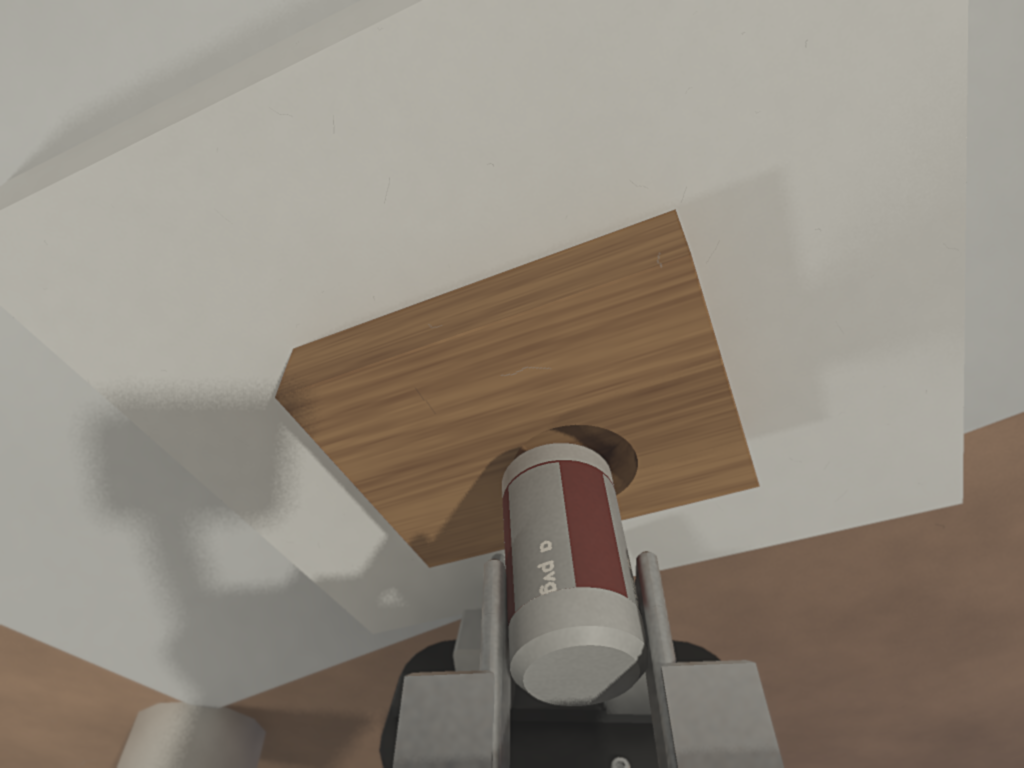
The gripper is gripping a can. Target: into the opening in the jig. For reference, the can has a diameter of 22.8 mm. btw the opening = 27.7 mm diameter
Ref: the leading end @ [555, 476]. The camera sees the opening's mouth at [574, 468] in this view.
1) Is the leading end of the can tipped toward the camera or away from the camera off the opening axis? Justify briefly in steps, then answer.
Leading end at [555, 476]
30 mm back along its center line: [571, 599]
If it were straight, that would be at [562, 606]
The difference has a component of 5.4 px toward the camera
At about 2.97 px/mm, that's 5.4 / 2.97 = 1.8 mm
Its tail end leans asin(1.8 / 30) = 3° that way, so its leading end points away from the camera
Final answer: away
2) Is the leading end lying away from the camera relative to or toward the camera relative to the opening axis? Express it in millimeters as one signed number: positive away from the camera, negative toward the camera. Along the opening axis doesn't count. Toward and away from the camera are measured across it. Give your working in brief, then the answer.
Leading end at [555, 476], opening at [574, 468]
Gap along the axis ≈ 6.1 mm
Pushed straight in, it lands at [554, 454]
Its miss has a component of 15.1 px toward the camera
Scale that way ≈ 3.03 px/mm
Offset = 15.1 / 3.03 = 5.0 mm
Final answer: -5.0
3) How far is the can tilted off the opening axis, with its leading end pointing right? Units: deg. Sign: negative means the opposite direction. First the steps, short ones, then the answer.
Leading end at [555, 476]
30 mm back along its center line: [571, 599]
If it were straight, that would be at [562, 606]
The difference has a component of 9.2 px right
At about 5.65 px/mm, that's 9.2 / 5.65 = 1.6 mm
Its tail end leans asin(1.6 / 30) = 3° that way, so its leading end points left
Final answer: -3
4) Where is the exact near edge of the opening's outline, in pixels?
[572, 424]
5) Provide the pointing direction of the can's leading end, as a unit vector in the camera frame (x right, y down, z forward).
[-0.04, -0.62, 0.78]
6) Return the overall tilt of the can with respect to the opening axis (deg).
5
